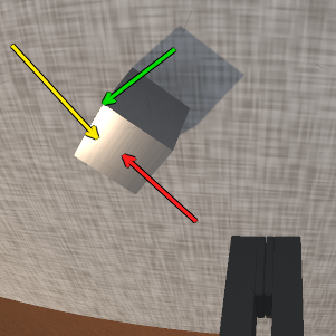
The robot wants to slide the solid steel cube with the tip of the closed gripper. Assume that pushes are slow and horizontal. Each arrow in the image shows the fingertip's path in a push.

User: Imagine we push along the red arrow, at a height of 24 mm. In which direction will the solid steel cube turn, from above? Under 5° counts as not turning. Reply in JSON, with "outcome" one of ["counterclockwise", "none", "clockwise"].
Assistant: {"outcome": "clockwise"}
